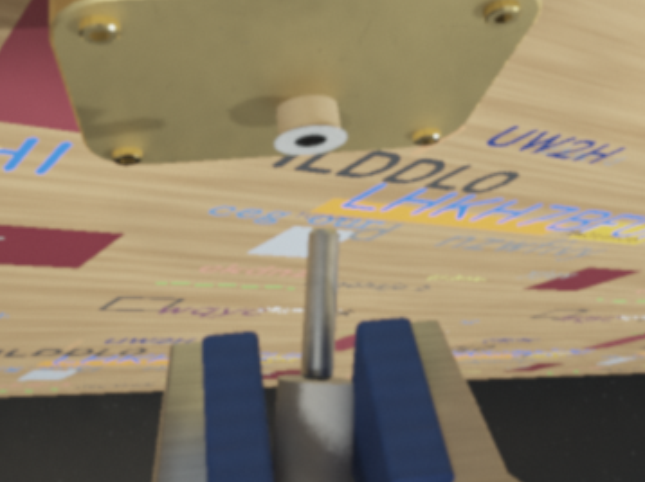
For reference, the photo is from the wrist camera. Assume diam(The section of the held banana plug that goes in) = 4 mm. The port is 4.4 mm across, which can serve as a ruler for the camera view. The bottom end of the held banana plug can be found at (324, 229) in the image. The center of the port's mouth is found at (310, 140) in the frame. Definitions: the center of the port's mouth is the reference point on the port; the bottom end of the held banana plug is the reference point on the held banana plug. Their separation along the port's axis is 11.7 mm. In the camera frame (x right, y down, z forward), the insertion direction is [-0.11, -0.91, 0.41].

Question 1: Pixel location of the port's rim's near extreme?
(309, 134)
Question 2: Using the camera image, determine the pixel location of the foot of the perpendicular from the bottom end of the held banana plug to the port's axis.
(321, 227)
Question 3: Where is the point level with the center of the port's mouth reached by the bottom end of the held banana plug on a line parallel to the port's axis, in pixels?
(313, 142)
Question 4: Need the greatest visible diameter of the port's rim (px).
34
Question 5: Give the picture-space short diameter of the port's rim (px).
13
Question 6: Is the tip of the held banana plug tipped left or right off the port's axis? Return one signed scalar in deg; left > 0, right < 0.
-10
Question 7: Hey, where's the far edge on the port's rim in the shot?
(311, 146)
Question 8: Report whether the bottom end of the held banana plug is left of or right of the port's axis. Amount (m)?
0.000 m
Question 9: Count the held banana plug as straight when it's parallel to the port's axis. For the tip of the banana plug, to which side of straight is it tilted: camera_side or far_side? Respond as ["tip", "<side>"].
["tip", "camera_side"]
